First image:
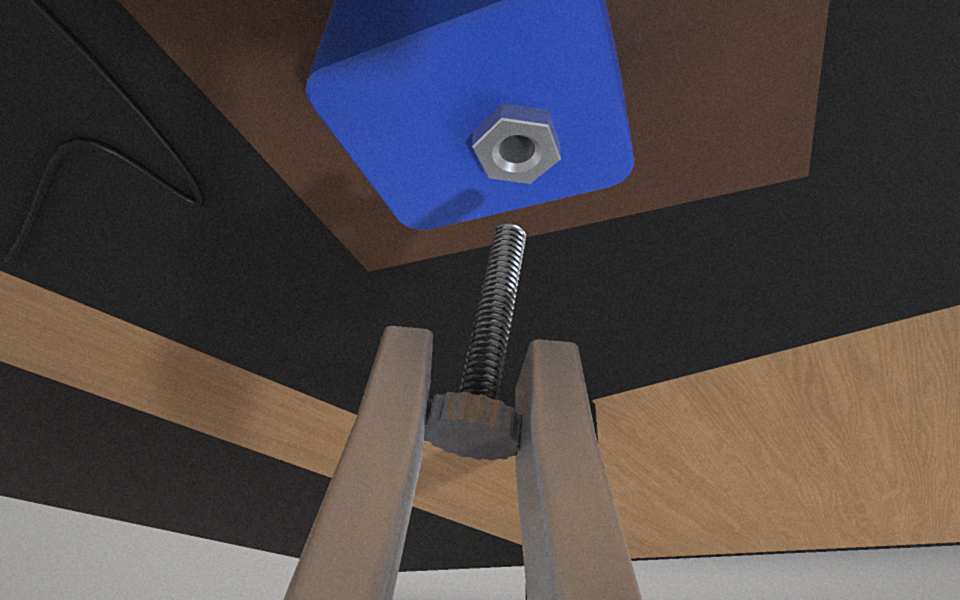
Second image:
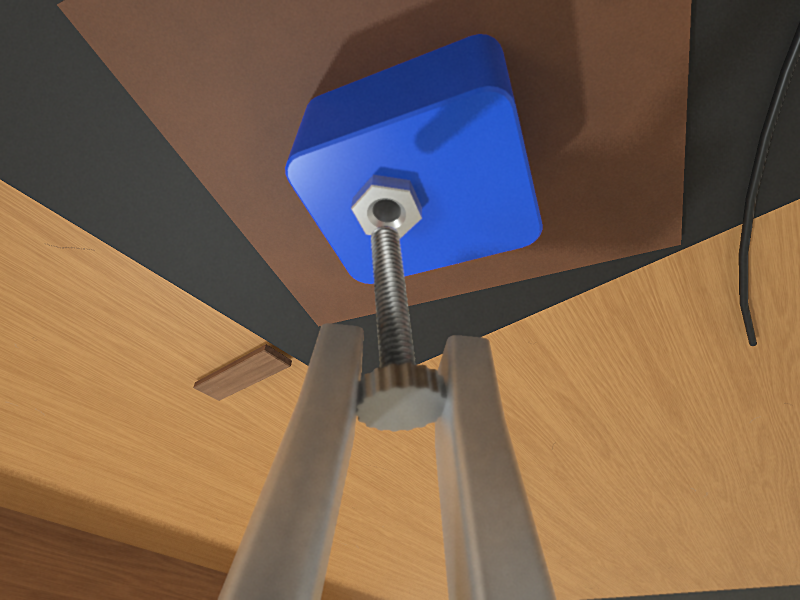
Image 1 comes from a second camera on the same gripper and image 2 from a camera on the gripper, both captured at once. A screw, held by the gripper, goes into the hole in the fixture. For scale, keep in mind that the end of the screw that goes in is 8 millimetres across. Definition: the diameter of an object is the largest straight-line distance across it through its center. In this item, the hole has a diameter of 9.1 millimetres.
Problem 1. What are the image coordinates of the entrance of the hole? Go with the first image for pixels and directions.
(516, 154)
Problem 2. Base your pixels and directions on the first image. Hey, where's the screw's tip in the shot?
(510, 233)
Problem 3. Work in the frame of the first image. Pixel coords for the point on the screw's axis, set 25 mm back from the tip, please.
(493, 319)
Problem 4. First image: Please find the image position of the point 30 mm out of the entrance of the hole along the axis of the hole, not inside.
(515, 249)
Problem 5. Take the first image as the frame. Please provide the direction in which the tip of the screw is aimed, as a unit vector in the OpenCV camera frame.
[0.18, -0.81, 0.56]
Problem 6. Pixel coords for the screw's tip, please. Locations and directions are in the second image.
(384, 236)
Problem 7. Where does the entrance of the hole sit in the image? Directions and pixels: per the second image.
(386, 214)
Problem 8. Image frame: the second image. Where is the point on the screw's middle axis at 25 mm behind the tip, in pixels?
(391, 306)
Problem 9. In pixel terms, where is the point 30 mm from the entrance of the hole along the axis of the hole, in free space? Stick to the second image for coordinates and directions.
(379, 283)
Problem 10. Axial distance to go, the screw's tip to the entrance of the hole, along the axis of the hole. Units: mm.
19.2 mm
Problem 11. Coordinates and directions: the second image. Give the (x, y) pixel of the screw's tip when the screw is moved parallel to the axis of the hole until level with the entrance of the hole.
(389, 194)
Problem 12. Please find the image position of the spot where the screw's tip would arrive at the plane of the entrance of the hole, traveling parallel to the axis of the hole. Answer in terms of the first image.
(511, 176)
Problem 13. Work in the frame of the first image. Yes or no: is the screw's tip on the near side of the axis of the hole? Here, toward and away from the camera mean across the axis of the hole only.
No
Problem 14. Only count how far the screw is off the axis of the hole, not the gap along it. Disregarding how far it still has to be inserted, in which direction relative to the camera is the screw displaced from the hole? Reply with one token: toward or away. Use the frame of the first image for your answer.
away
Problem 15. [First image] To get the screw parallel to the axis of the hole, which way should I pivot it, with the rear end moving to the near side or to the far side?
Far side
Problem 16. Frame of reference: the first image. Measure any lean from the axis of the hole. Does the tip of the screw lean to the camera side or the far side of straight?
It leans to the far side, by 2°.
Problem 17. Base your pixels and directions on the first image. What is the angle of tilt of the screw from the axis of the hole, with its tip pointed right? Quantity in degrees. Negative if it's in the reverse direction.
8
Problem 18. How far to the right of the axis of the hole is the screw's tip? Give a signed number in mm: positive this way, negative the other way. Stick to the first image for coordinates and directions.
-1.3
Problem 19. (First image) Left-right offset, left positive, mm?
1.3 mm
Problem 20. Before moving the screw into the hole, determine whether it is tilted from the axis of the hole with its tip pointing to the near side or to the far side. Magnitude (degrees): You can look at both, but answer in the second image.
Near side, 1°
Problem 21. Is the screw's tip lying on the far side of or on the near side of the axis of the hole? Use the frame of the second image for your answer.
Near side
